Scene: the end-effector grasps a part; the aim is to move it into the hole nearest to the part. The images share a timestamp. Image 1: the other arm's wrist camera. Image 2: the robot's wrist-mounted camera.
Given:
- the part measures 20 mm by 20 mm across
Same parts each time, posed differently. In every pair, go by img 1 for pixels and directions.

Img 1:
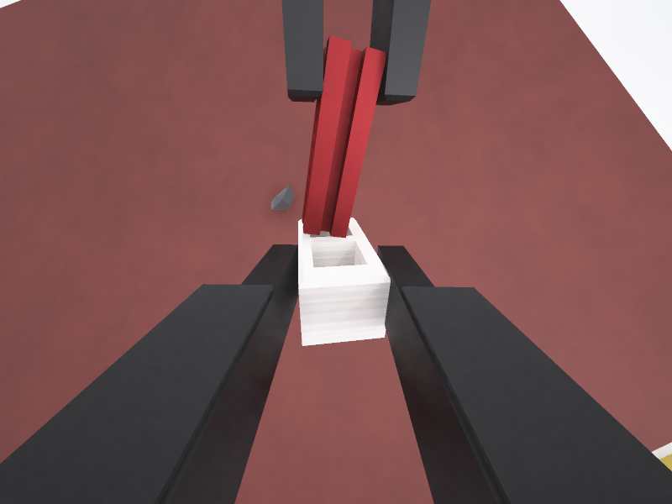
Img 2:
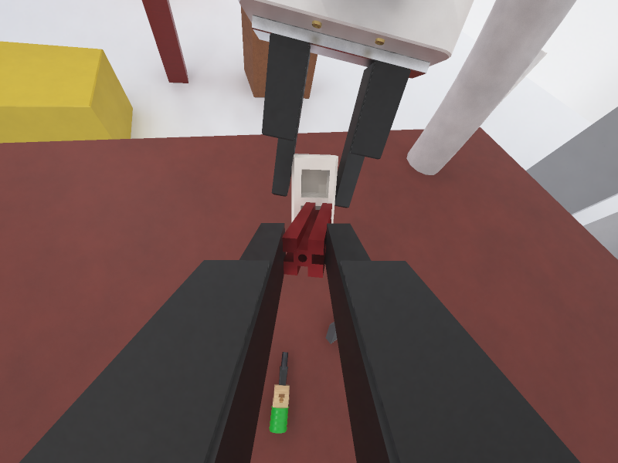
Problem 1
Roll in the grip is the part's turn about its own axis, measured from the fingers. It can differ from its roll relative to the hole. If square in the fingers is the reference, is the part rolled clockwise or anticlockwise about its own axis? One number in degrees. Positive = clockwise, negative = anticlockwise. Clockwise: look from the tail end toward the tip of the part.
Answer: 0

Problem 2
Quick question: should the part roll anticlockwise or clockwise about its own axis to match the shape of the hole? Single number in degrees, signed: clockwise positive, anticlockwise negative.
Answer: 1

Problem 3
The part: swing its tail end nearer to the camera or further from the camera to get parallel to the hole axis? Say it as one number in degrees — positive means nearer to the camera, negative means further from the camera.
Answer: 1

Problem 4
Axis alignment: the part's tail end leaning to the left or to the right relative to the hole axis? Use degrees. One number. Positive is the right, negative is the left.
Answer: 9

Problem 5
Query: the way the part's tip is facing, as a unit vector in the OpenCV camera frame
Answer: [-0.18, 0.88, 0.44]

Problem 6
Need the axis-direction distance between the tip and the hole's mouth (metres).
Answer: 0.0018

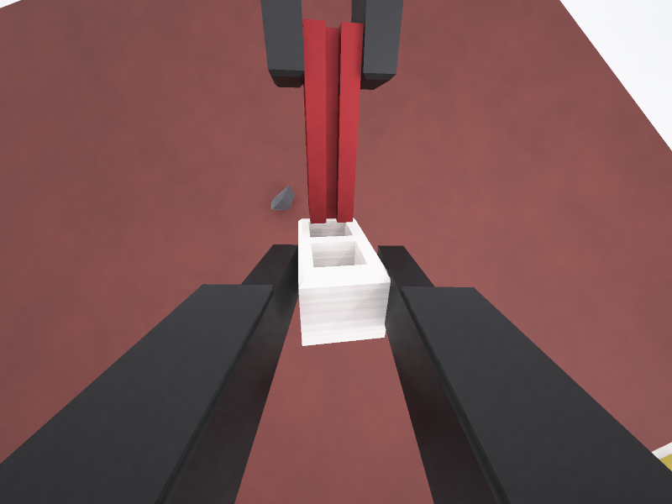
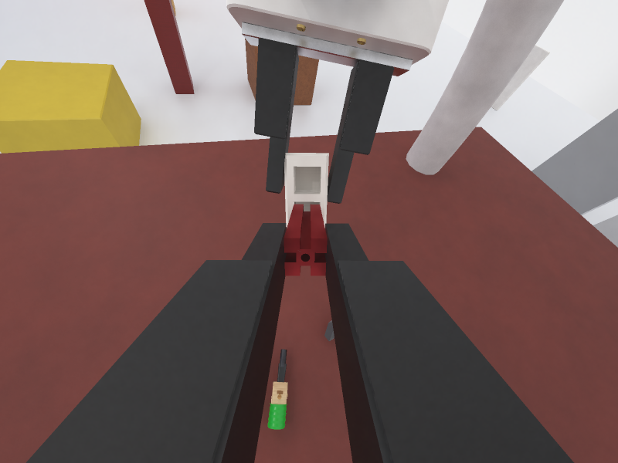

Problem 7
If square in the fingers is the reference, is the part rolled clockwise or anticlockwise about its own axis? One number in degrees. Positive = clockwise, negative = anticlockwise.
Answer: 0

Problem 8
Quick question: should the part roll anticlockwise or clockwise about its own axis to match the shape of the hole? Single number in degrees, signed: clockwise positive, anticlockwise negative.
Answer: 0

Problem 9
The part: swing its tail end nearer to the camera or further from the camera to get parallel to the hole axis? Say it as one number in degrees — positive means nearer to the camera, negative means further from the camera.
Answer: 0

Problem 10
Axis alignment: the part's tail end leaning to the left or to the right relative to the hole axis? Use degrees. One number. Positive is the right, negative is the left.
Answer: 0

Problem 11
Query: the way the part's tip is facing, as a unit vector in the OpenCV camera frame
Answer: [-0.02, 0.88, 0.48]

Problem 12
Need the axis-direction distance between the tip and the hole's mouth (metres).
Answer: 0.0068

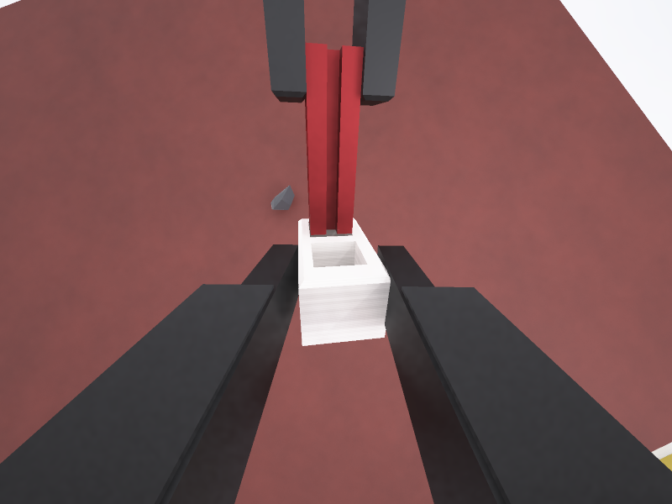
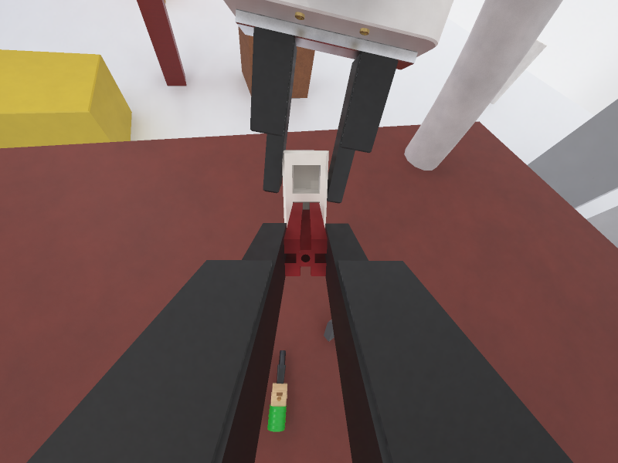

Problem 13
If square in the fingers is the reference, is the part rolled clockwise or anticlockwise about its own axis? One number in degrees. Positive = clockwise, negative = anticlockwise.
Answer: 0

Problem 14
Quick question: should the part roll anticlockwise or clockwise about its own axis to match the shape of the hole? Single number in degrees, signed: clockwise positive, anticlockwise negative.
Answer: 0

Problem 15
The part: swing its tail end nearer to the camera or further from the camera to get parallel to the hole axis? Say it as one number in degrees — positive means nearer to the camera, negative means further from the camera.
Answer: 0

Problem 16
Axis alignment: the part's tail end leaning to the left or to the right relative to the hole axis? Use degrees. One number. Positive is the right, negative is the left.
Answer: 0

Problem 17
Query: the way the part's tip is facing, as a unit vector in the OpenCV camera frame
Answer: [-0.02, 0.88, 0.47]

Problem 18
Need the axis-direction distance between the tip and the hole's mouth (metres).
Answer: 0.0010

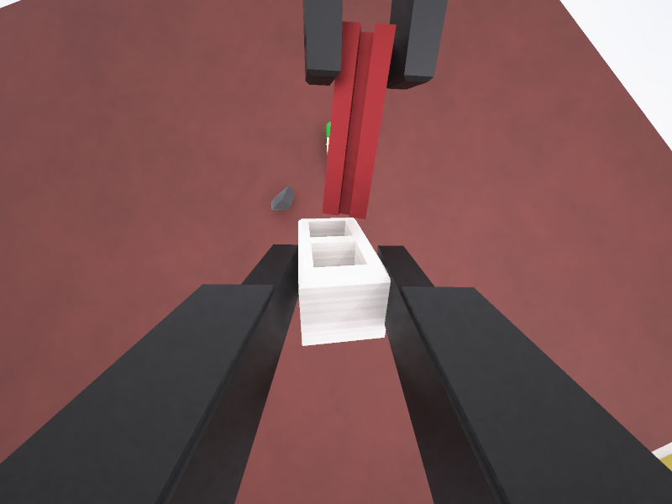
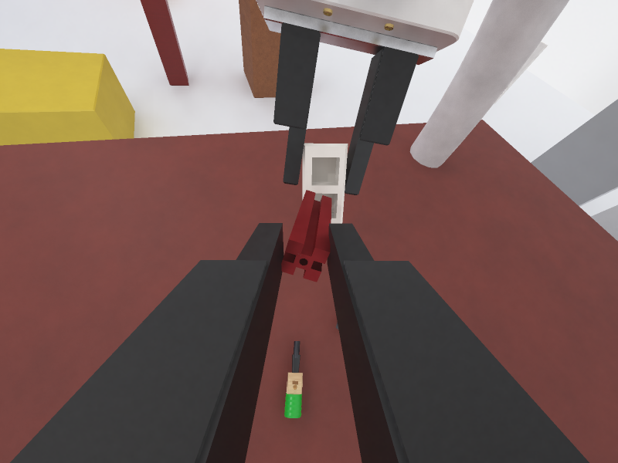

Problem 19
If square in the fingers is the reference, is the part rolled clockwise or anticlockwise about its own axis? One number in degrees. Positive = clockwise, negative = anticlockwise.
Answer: 16

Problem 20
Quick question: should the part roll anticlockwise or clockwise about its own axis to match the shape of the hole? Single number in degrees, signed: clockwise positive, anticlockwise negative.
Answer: -17

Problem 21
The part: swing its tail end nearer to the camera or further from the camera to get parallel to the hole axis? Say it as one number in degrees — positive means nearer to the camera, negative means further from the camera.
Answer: 9

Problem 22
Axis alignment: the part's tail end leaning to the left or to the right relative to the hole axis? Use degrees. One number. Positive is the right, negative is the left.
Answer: 5

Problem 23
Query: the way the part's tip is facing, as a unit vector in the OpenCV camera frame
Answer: [-0.11, 0.94, 0.33]

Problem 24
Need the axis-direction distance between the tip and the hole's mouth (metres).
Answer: 0.0090
